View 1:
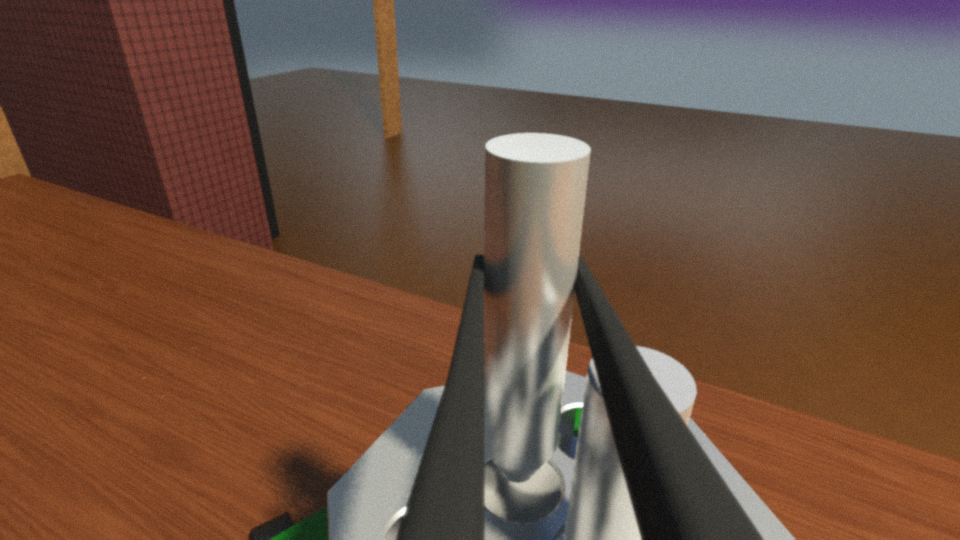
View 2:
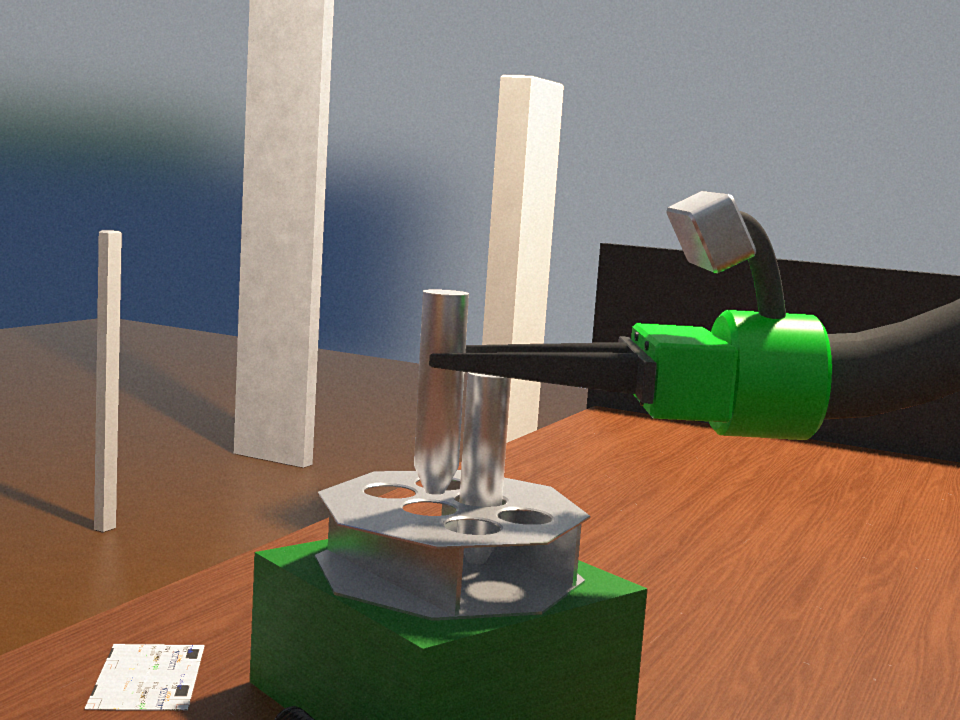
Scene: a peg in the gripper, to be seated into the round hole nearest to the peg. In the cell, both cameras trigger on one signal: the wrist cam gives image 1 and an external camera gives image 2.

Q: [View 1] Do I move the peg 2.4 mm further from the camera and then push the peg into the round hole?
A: Yes. It's already straight, so go ahead.
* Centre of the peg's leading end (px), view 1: [517, 469]
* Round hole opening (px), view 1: [519, 482]
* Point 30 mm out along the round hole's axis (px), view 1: [523, 418]
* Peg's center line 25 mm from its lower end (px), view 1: [520, 413]
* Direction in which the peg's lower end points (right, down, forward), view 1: [-0.01, 0.87, 0.48]
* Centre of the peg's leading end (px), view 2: [434, 491]
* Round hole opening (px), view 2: [429, 507]
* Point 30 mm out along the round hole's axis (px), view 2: [432, 453]
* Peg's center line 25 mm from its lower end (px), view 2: [437, 447]
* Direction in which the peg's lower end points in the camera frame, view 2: [-0.06, 0.99, 0.16]
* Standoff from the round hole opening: 9.2 mm
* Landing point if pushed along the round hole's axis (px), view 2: [433, 508]
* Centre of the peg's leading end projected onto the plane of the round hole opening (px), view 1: [515, 487]
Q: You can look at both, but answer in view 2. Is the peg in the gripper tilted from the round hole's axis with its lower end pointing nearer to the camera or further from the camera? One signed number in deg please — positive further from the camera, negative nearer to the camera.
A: 0
